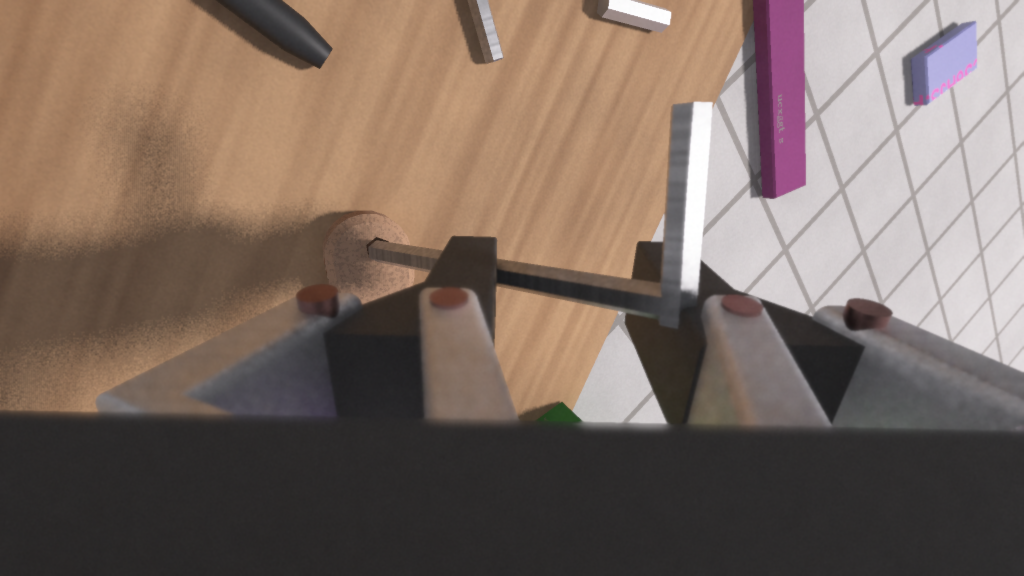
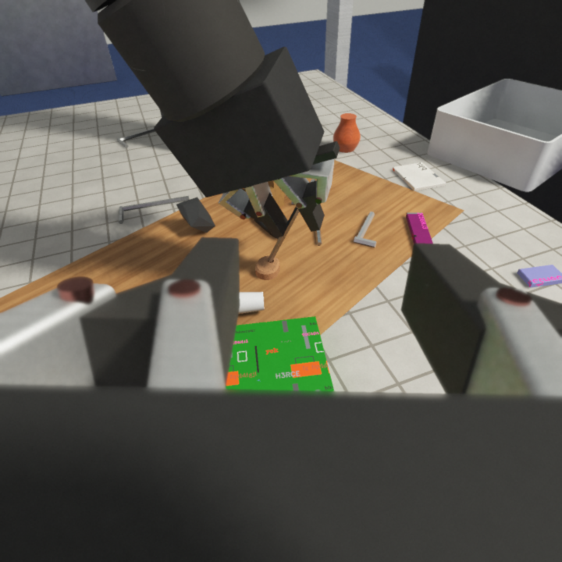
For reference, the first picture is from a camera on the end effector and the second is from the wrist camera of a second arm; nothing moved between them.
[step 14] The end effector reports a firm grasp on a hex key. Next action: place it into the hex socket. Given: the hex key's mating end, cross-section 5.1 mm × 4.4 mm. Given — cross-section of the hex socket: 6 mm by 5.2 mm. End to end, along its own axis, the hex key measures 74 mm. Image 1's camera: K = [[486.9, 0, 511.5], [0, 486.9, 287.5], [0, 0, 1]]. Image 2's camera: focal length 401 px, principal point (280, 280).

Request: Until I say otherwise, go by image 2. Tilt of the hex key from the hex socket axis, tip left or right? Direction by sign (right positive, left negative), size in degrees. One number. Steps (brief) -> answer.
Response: Tip at (270, 260)
50 mm back along its center line: (292, 217)
If it were straight, that would be at (267, 210)
The difference has a component of 25.3 px right
At about 1.29 px/mm, that's 25.3 / 1.29 = 19.6 mm
Its tail end leans asin(19.6 / 50) = 23° that way, so its tip points left
So: -23
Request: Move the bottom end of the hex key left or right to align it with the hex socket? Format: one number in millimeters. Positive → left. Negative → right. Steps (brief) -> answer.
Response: Tip at (270, 260), hex socket at (270, 260)
Gap along the axis ≈ 1.0 mm
Pushed straight in, it lands at (270, 260)
Its miss has a component of 0.8 px left
Scale that way ≈ 1.16 px/mm
Offset = 0.8 / 1.16 = 0.7 mm
So: -0.7
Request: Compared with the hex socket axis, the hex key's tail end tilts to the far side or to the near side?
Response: Near side
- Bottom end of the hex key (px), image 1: (376, 251)
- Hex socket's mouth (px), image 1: (378, 249)
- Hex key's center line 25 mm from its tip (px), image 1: (447, 263)
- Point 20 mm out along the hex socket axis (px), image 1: (395, 269)
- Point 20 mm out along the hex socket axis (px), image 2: (269, 242)
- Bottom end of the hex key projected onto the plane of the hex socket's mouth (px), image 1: (375, 250)
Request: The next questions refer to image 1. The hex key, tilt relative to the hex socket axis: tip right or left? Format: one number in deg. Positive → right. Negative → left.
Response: -24
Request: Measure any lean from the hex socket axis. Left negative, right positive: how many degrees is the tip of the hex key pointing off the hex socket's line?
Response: -24°
